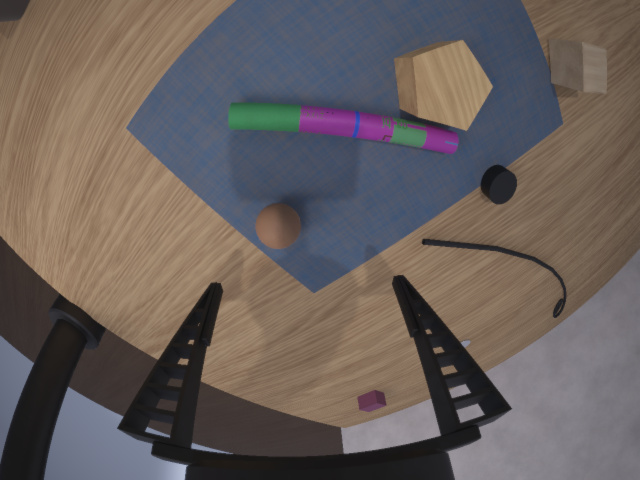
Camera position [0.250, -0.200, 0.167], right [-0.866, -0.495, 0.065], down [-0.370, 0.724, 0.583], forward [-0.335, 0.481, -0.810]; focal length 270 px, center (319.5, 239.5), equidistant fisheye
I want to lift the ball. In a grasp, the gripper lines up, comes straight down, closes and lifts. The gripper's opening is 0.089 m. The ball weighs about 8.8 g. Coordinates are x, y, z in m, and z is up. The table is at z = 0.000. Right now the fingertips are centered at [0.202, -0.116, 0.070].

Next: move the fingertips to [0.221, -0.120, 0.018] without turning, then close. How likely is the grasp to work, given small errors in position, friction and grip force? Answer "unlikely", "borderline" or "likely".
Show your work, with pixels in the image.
Open fingertips: [214, 215] and [351, 210]
Their height above the table: 0.018 m
Way in: clear.
The fingers overlap it by 0.009 m from their tips.
They meet a corner or a slope.
That's too steep for friction to hold.
Answer: unlikely

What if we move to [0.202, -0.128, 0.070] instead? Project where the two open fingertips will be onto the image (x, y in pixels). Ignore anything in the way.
[229, 270] and [407, 263]

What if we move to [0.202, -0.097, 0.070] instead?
[214, 306] and [371, 301]

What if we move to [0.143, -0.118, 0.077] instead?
[322, 327] and [463, 311]

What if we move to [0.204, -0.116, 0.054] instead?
[223, 264] and [381, 258]
